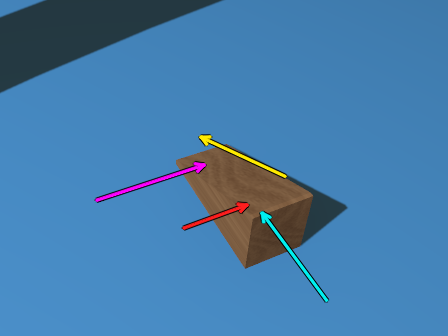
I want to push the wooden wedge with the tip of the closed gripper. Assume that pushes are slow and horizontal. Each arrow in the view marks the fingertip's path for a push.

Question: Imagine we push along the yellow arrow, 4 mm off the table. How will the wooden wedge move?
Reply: It slides, and turns counterclockwise by about 15° (seen from above).
